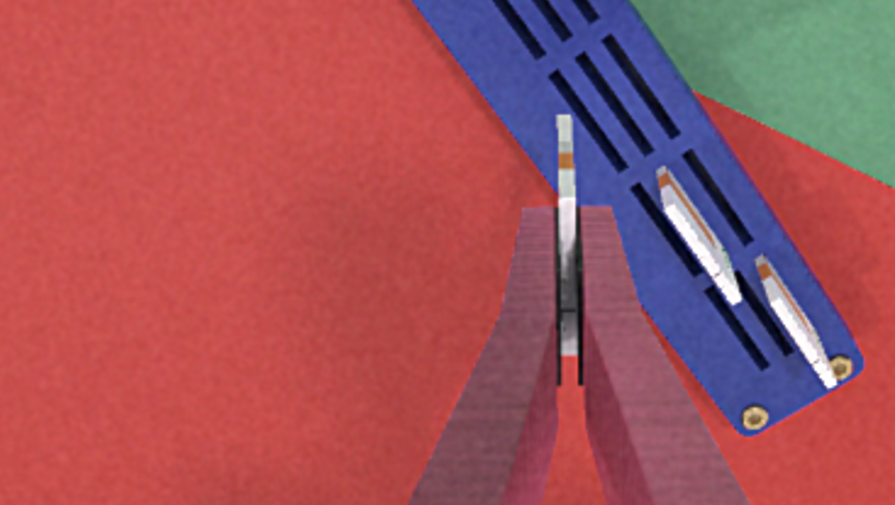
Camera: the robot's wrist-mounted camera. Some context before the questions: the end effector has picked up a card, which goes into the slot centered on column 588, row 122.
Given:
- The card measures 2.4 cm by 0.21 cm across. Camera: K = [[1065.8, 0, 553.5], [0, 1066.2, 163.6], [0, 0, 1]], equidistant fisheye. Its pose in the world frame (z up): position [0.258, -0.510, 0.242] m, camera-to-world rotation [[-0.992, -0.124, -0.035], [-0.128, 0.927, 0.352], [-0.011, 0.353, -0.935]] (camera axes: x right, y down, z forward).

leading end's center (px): (565, 184)
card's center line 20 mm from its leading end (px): (567, 240)
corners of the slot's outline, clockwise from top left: (547, 75), (558, 68), (629, 167), (618, 174)
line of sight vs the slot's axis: 18°
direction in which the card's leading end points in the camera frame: [0.00, -0.38, 0.92]
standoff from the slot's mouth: 36 mm
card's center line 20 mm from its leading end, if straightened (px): (565, 236)
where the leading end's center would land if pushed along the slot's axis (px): (565, 115)
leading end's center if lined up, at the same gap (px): (593, 193)
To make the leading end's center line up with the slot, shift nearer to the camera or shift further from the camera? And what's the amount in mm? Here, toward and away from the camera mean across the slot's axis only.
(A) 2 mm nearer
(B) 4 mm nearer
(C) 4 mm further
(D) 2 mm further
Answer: D
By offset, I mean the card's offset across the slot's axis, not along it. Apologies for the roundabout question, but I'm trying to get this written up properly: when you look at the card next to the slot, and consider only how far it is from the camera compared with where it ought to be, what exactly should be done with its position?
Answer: Move it farther from the camera
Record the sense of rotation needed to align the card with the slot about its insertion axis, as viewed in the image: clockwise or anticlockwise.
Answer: anticlockwise
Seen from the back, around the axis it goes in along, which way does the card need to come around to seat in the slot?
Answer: Counterclockwise
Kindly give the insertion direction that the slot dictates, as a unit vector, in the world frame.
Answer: [0.00, 0.00, -1.00]
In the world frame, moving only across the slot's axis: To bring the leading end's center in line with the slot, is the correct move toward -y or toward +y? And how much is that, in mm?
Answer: 1 mm +y
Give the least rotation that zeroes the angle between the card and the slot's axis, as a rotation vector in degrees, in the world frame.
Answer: [2, 1, 0]
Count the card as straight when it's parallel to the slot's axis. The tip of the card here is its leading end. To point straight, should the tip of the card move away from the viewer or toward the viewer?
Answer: away
